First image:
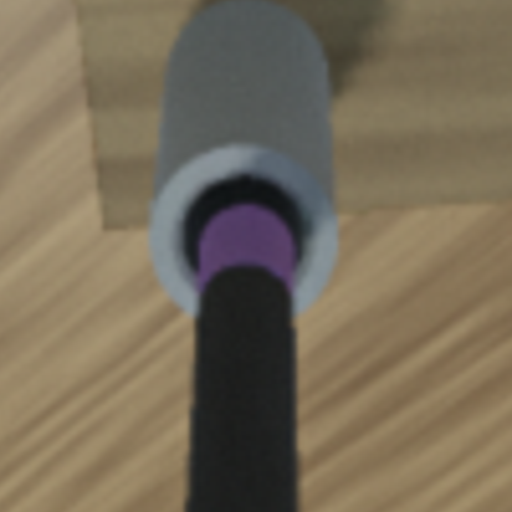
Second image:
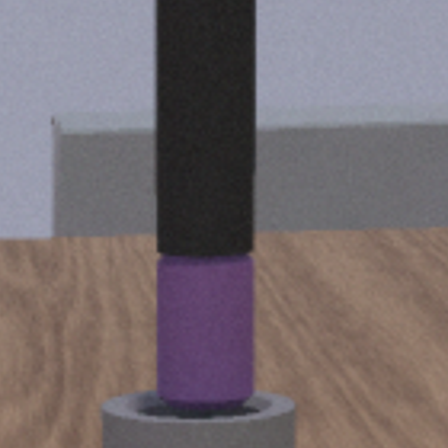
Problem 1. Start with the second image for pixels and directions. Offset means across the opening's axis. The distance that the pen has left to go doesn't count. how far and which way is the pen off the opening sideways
0.7 mm right
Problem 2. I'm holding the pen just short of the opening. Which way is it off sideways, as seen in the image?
Right.
